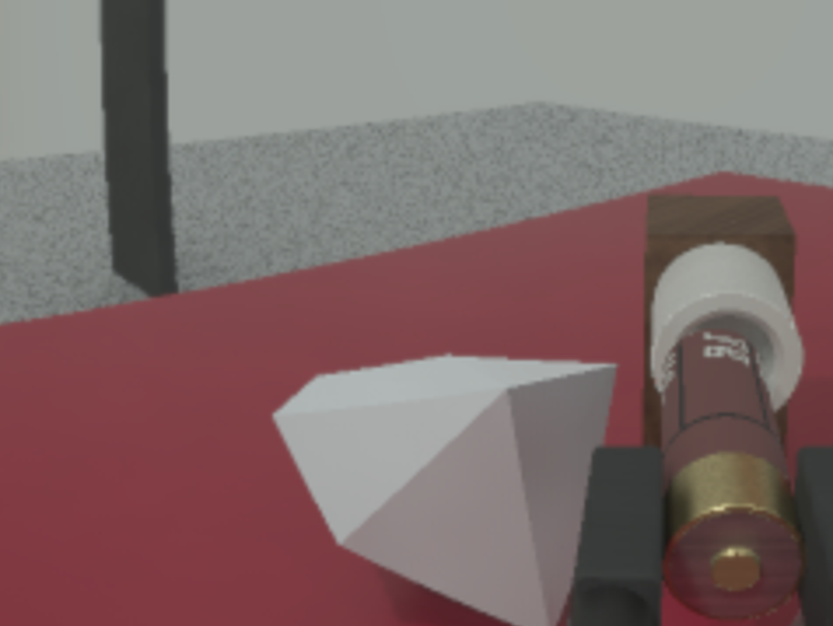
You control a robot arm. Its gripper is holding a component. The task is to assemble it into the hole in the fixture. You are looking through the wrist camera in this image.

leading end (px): (712, 373)
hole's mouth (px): (727, 362)
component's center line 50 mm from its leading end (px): (728, 509)
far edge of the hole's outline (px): (733, 405)
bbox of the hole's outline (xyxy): [679, 318, 775, 405]
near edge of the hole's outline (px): (721, 318)
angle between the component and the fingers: 1 deg
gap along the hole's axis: 18.2 mm
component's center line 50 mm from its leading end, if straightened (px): (727, 507)
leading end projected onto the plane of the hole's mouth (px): (709, 339)

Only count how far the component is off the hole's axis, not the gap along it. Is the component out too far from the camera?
No

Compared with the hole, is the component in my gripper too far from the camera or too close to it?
It's too close to the camera.
